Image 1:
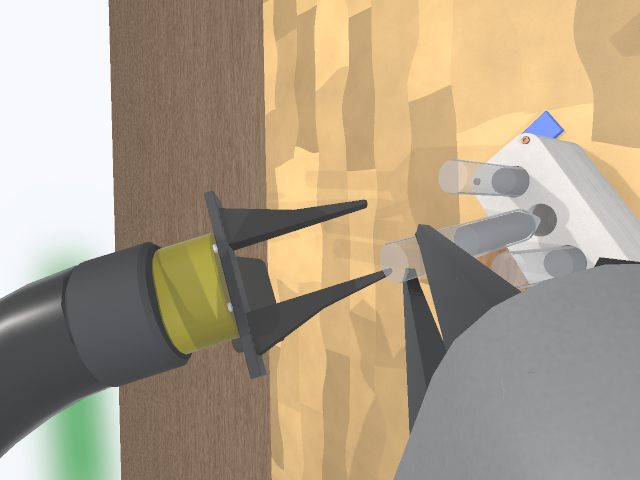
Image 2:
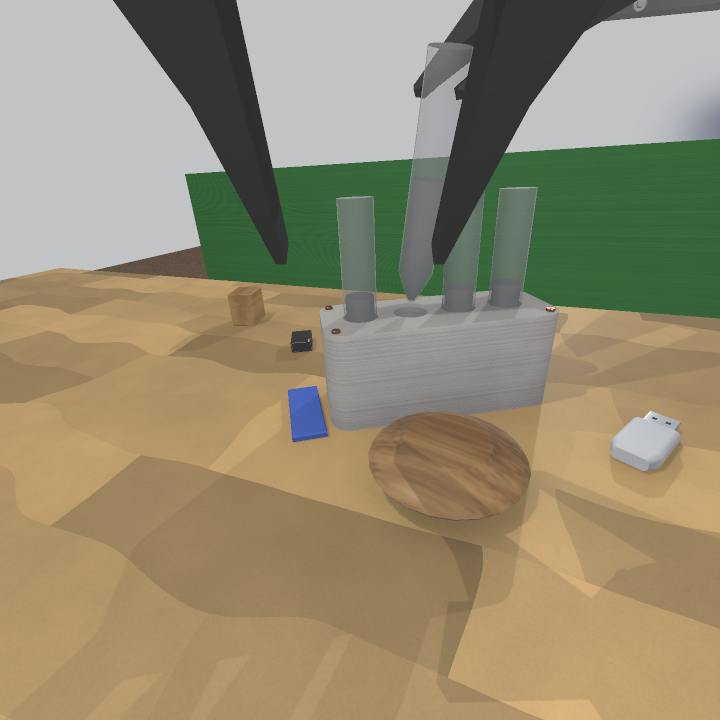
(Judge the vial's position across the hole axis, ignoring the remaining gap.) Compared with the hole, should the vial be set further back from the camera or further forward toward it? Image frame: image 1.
Further back
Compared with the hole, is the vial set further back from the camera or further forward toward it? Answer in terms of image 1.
Further forward
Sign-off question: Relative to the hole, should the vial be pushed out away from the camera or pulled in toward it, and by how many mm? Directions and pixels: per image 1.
Out away from the camera, 1 mm
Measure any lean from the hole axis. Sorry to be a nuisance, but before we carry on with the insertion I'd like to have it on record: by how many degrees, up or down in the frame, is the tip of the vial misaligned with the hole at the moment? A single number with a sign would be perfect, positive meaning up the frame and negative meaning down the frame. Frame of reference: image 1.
+9°
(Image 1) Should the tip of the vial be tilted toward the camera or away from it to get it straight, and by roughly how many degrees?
Away from the camera, 4°
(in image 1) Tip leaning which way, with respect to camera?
Toward the camera.
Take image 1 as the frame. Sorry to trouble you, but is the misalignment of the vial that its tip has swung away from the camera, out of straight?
No
